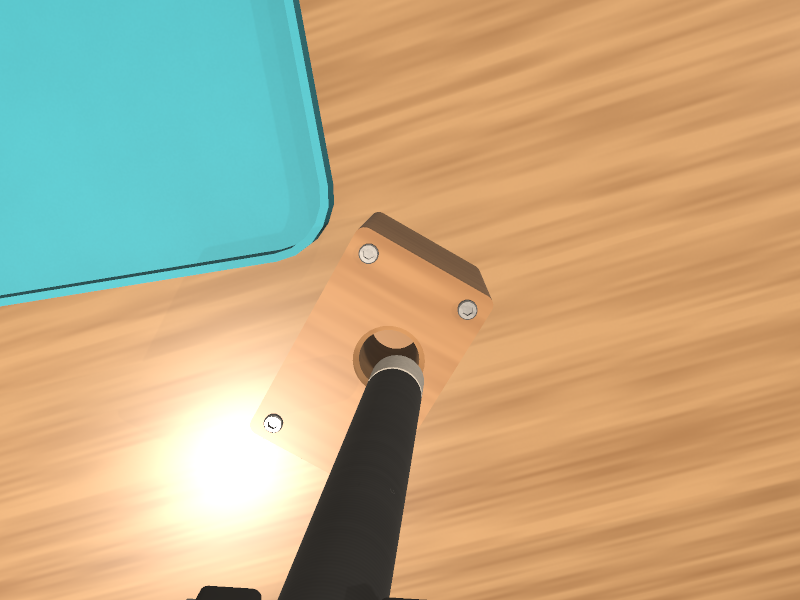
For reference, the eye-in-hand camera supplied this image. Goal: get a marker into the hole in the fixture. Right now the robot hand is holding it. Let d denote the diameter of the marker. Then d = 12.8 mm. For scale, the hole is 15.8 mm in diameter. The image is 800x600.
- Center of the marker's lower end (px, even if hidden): (397, 379)
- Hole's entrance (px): (388, 360)
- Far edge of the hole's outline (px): (383, 389)
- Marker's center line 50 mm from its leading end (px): (369, 479)
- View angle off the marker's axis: 20°
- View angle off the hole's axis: 18°
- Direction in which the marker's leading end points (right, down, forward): [0.09, -0.21, 0.97]
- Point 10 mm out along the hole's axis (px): (386, 373)
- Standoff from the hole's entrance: 12.6 mm
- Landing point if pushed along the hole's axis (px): (400, 363)
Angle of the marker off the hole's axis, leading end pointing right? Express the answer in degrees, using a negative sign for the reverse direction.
3
